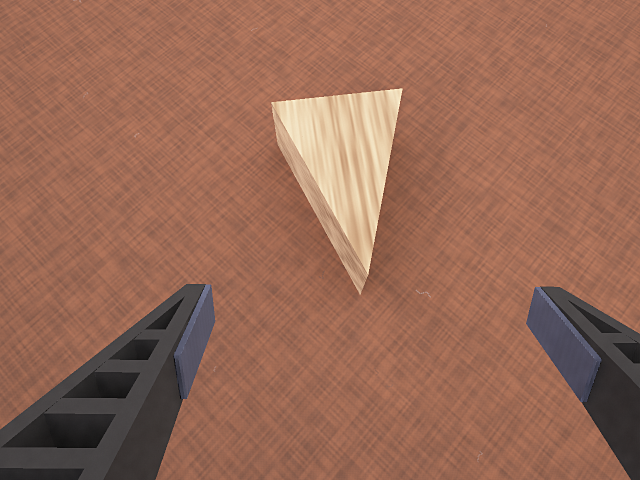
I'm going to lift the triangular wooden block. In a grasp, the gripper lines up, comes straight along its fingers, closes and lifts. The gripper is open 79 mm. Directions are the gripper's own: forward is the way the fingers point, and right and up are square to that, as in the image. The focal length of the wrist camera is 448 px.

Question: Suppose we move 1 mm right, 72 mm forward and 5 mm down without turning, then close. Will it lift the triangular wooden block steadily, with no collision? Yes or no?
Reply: No
